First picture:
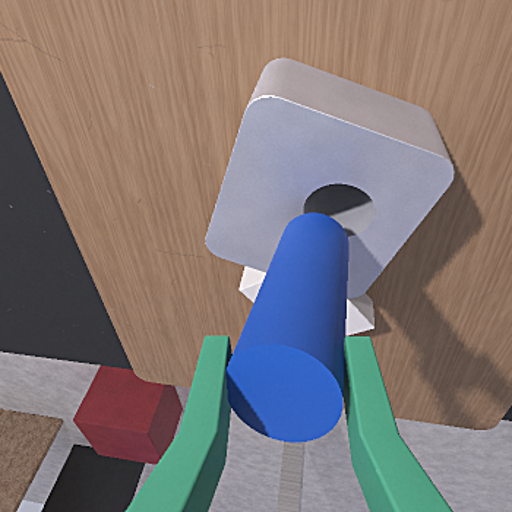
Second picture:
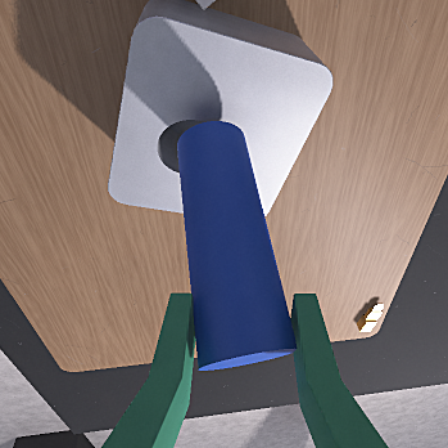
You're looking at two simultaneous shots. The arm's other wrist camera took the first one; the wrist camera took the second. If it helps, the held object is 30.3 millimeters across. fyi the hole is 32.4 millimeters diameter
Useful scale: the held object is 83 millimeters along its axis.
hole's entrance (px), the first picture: [338, 212]
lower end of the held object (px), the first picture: [314, 244]
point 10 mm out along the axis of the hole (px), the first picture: [338, 227]
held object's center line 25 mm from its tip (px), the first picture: [308, 273]
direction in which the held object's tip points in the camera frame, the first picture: [0.21, -0.28, 0.94]
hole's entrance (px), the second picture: [190, 148]
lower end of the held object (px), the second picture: [211, 144]
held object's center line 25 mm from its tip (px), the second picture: [219, 192]
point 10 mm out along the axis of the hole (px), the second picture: [191, 160]
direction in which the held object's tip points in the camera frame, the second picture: [-0.16, -0.79, 0.59]
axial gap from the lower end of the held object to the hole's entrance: 12 mm
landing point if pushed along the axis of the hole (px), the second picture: [209, 130]
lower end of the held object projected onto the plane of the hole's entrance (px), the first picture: [316, 225]
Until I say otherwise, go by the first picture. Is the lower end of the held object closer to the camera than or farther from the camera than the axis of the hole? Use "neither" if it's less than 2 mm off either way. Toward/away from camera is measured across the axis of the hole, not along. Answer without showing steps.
farther
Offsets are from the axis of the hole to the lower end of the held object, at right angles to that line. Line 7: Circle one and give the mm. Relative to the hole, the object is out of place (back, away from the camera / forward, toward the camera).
Back, away from the camera, 9 mm
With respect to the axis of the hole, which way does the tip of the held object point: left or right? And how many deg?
3 deg right
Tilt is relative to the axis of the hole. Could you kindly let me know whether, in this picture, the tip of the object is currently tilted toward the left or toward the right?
The tip is tilted toward the right.
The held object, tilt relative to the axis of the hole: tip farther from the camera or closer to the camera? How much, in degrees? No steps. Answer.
19 deg farther
